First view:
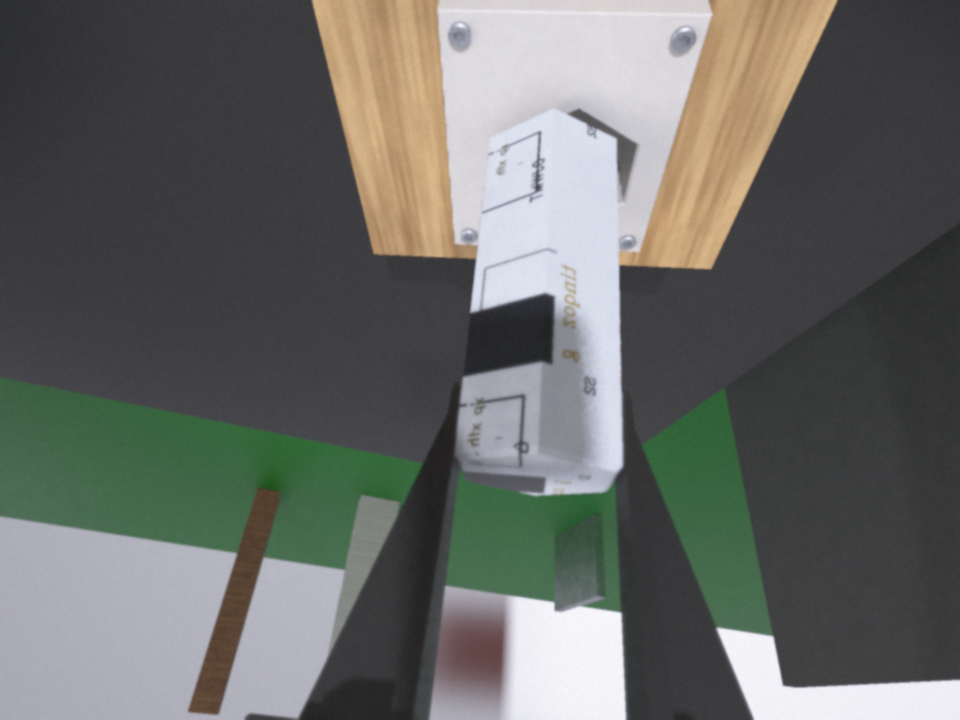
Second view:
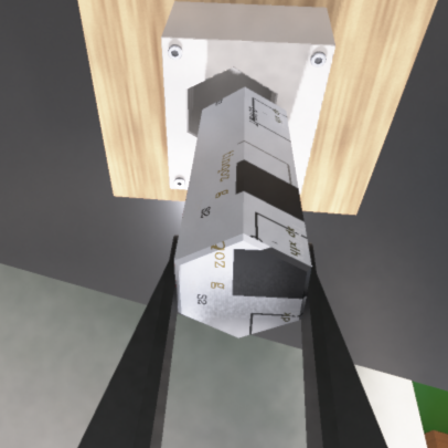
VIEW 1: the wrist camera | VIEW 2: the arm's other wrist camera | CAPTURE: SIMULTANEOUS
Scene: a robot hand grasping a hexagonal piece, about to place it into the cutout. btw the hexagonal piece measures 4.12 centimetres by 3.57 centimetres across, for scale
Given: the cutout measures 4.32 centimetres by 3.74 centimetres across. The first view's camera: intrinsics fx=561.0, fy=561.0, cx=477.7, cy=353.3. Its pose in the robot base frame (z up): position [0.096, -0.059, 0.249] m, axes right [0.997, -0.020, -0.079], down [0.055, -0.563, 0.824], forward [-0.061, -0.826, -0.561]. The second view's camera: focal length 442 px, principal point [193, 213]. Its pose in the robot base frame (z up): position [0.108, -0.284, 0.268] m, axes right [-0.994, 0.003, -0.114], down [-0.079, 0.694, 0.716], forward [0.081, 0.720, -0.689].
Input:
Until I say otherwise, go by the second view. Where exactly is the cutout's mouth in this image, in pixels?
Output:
[229, 113]
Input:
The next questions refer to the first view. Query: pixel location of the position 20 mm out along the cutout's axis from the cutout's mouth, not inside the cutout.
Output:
[570, 217]
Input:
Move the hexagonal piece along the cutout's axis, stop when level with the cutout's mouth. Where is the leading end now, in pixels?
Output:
[551, 156]
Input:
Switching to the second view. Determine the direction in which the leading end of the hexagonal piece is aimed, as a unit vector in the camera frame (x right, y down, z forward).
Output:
[0.10, -0.61, 0.79]
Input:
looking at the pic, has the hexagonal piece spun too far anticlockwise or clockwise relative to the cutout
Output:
anticlockwise
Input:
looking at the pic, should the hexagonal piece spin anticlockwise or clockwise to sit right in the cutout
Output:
clockwise
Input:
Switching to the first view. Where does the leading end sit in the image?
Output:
[551, 162]
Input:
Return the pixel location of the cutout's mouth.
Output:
[569, 174]
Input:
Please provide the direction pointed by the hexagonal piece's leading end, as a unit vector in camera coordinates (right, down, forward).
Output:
[0.09, -0.90, 0.43]
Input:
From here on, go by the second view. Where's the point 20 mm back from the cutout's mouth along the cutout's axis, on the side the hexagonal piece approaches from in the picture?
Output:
[227, 141]
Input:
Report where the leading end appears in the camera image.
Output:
[243, 130]
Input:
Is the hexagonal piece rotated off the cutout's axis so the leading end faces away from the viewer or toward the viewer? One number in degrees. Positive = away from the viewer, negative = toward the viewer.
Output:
+8
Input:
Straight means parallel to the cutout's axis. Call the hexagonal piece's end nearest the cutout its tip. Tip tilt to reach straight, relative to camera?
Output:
8° toward the camera.
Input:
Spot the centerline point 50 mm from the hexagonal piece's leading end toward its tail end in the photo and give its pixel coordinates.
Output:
[242, 195]
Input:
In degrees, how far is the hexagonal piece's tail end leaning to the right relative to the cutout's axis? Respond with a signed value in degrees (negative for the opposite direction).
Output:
+1
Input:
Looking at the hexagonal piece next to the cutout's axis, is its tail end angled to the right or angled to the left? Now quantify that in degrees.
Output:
Right, 1 degree
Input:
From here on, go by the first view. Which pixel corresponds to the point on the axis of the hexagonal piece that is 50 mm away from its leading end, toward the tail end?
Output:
[544, 303]
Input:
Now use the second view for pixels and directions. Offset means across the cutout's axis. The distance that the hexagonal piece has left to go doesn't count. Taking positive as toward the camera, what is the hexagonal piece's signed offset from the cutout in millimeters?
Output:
-6.4 mm
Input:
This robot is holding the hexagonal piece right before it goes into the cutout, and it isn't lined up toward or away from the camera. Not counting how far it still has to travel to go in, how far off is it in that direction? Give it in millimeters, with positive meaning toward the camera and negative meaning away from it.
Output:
-6.4 mm
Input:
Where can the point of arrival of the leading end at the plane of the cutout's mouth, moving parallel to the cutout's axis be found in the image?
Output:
[243, 126]
